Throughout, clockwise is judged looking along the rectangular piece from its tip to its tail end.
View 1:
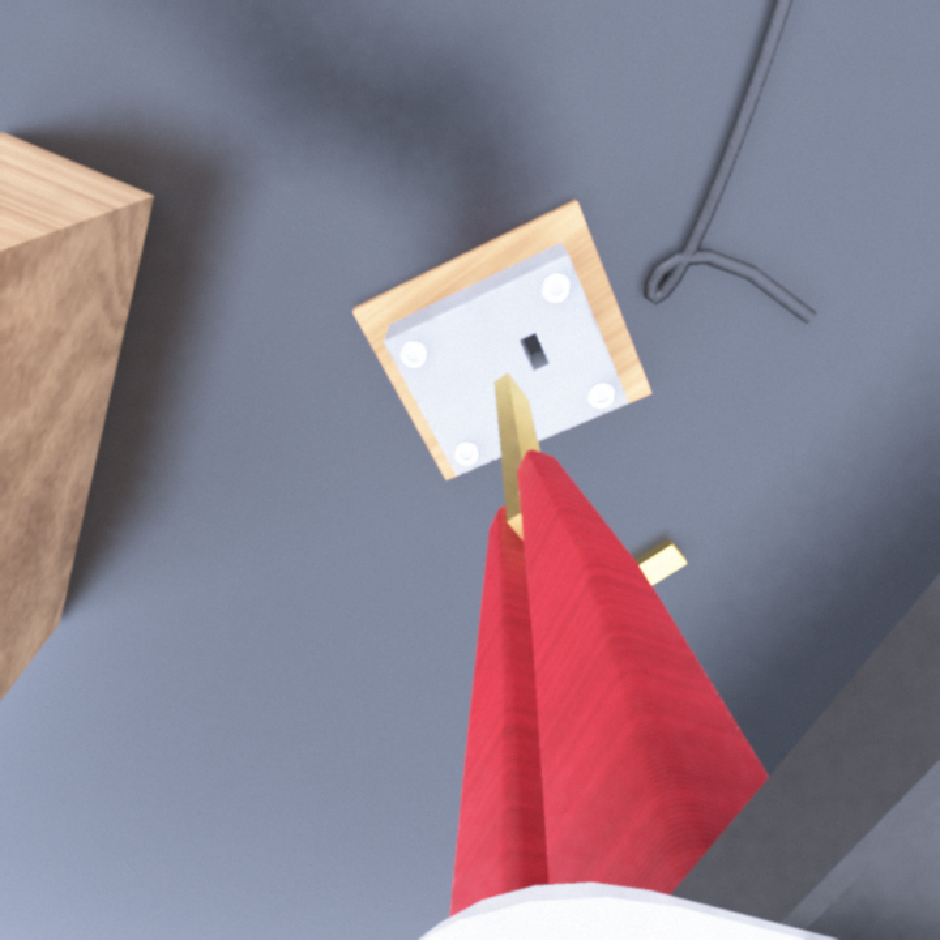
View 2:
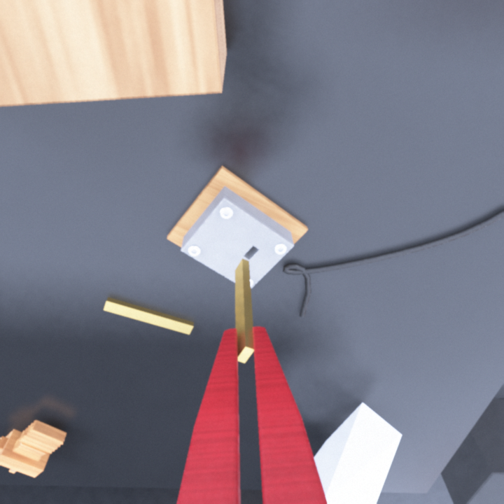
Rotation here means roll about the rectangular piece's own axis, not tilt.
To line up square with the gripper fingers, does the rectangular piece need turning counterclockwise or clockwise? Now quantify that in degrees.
32° clockwise

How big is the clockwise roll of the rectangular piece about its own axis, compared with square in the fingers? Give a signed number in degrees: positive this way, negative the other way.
-32
